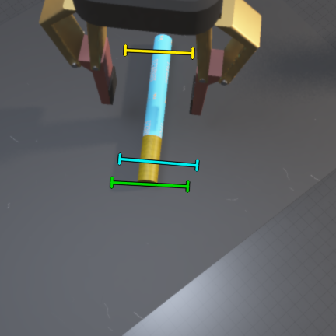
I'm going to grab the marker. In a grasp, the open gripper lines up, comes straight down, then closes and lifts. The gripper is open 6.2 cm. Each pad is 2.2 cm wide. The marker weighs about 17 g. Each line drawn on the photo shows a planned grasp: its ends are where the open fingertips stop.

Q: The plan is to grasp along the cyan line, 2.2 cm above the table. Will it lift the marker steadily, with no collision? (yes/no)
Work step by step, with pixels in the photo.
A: Open fingertips: (119, 159) and (197, 165)
Way in: clear.
Between the pads: nothing. They close 0.5 cm short of it.
Answer: no
